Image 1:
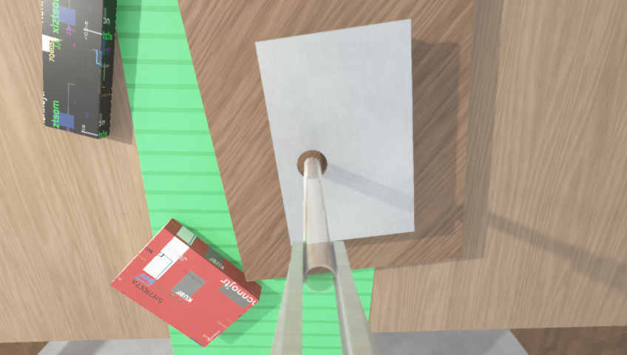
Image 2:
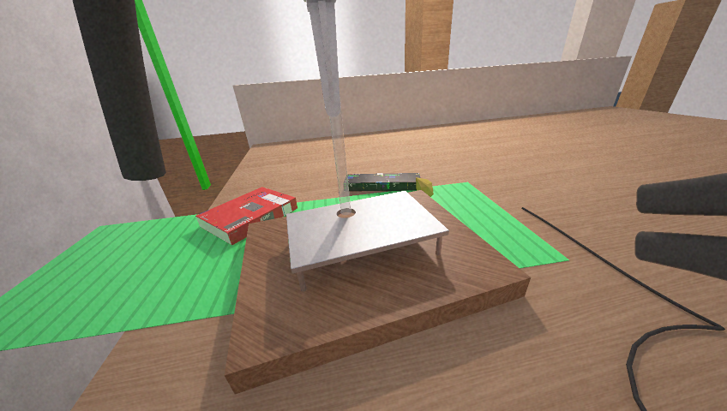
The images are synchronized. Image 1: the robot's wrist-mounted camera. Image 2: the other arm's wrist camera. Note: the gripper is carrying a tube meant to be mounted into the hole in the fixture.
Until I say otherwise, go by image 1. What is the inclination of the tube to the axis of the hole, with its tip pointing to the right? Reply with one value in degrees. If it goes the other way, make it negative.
0
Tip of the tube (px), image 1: [312, 164]
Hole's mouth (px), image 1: [312, 164]
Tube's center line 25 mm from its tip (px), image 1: [313, 177]
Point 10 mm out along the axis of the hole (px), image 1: [312, 169]
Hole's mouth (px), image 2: [346, 212]
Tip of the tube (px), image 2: [346, 212]
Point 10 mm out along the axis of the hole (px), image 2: [345, 204]
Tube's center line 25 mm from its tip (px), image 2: [343, 191]
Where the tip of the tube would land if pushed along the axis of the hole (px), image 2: [346, 212]
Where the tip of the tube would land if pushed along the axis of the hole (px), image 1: [312, 164]

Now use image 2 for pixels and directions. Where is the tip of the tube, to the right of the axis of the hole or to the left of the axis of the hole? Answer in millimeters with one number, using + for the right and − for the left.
0.0

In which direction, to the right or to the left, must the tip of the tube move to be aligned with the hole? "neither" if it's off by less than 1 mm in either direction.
neither

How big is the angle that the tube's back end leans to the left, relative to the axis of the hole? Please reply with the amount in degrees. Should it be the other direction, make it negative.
0
